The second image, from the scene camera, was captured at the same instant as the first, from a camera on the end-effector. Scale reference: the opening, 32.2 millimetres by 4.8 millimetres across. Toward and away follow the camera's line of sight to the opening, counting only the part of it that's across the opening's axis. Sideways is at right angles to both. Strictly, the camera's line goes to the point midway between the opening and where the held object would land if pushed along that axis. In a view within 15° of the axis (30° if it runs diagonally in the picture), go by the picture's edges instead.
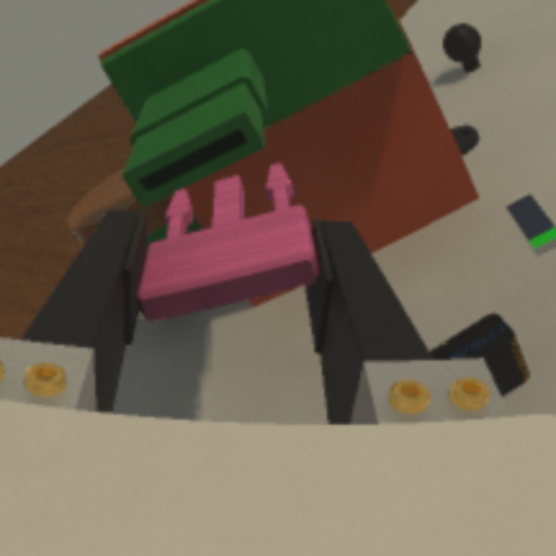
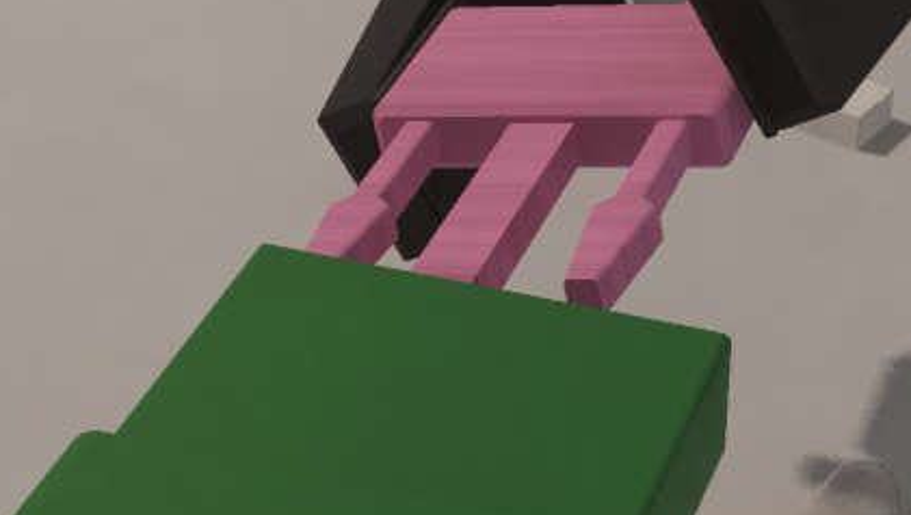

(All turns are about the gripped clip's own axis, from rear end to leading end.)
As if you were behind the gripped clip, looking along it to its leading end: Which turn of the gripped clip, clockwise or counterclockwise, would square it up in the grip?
Clockwise

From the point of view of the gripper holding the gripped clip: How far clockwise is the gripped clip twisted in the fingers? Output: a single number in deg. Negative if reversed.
-20

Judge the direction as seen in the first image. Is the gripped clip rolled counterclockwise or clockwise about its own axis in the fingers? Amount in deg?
Counterclockwise, 20 deg
